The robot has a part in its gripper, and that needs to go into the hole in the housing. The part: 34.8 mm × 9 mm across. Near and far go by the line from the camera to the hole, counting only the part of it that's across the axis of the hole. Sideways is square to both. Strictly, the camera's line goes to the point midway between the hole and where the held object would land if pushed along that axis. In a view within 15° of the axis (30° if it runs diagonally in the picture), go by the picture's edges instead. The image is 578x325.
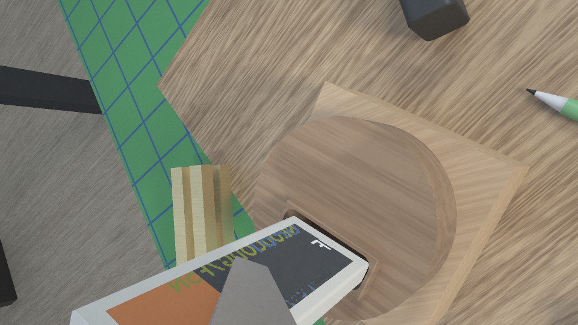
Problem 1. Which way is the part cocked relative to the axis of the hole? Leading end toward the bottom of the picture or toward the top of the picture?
up

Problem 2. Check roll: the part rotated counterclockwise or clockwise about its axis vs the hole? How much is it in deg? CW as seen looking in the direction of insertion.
0.0 degrees

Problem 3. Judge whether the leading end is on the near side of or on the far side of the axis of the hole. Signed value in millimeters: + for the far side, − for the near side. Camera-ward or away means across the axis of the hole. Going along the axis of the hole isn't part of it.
-3.7

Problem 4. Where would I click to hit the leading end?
(325, 247)

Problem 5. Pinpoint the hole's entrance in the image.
(320, 248)

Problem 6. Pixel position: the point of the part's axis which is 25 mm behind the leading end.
(289, 269)

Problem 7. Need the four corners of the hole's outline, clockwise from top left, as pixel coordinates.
(288, 205), (372, 261), (355, 294), (275, 236)

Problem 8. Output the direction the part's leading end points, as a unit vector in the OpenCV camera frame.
[0.54, -0.13, 0.83]

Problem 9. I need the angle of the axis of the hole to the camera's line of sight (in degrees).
30.8

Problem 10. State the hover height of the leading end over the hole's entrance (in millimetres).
3.0

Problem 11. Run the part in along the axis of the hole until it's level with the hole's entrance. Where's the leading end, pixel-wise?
(329, 246)

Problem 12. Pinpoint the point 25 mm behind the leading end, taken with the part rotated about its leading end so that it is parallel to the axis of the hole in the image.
(288, 260)
